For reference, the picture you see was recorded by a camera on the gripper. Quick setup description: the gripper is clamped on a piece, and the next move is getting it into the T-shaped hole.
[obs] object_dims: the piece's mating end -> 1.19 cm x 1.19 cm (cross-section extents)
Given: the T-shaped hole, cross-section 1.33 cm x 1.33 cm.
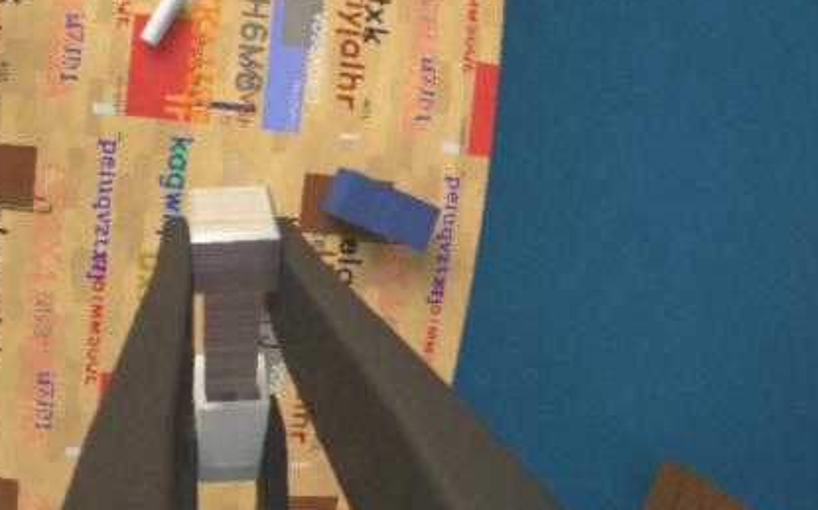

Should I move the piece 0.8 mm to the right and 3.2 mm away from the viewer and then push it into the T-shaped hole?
Yes. It's already straight, so go ahead.

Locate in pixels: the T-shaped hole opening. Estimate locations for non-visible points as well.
(231, 380)

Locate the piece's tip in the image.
(228, 373)

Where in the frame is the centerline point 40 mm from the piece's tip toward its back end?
(232, 244)

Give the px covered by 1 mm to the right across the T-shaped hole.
4.0

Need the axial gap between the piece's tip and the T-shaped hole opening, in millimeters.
6.3 mm

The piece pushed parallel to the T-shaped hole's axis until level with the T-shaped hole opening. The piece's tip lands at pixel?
(227, 390)

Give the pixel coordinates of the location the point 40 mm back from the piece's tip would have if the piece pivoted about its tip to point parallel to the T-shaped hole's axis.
(234, 244)
